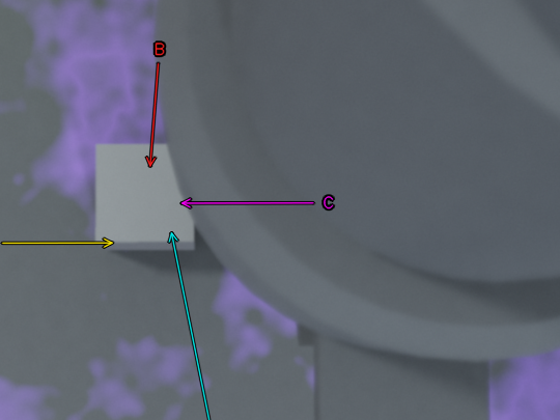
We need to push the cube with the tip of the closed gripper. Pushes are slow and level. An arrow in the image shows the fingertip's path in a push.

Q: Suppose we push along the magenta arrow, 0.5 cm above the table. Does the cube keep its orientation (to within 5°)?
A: Yes
